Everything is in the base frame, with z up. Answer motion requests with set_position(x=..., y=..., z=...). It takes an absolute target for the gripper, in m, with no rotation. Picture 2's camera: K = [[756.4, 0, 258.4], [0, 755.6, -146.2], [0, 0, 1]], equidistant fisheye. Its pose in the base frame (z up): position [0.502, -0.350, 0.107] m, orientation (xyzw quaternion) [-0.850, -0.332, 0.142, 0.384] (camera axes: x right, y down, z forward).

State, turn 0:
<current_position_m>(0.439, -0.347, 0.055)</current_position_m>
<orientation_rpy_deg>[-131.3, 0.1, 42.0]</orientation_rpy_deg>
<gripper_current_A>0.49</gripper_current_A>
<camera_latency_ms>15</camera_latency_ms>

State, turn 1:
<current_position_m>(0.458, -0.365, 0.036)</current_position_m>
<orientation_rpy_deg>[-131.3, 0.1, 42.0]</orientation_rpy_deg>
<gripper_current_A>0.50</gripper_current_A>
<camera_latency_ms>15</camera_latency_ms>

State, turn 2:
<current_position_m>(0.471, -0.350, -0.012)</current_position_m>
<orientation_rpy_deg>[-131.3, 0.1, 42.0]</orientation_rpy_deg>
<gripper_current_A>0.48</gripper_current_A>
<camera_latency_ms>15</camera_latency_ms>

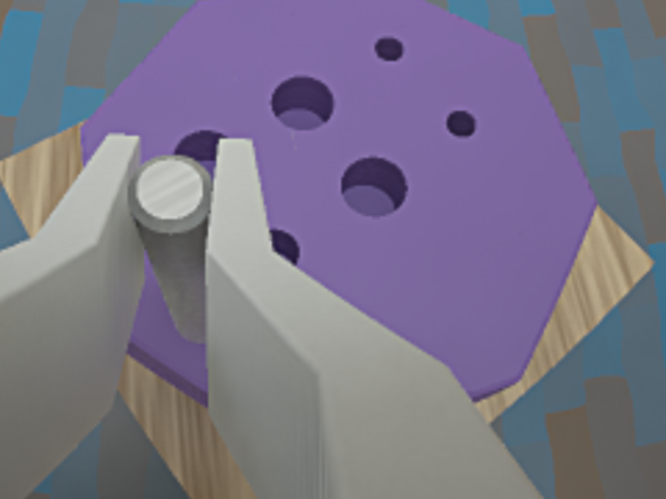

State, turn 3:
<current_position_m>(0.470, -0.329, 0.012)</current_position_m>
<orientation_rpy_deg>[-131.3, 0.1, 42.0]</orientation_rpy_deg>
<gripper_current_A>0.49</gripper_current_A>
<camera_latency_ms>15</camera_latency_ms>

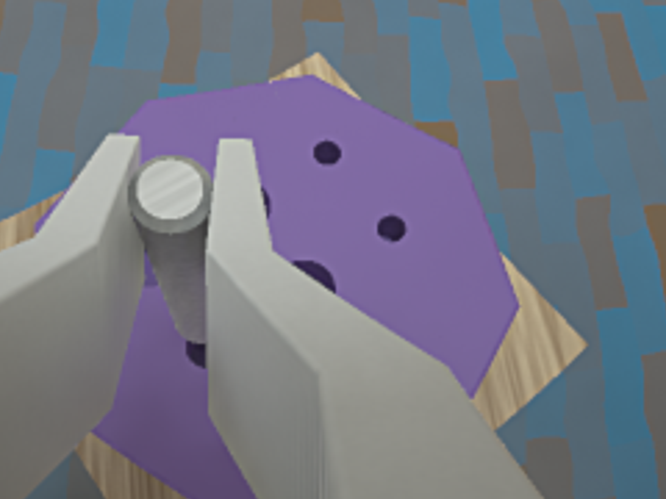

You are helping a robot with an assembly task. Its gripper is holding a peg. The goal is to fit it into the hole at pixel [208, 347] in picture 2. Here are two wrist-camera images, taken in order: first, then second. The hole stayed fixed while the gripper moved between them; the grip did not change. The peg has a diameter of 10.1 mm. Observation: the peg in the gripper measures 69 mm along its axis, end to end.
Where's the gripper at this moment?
(0.470, -0.329, 0.012)
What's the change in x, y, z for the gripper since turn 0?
(0.031, 0.018, -0.043)
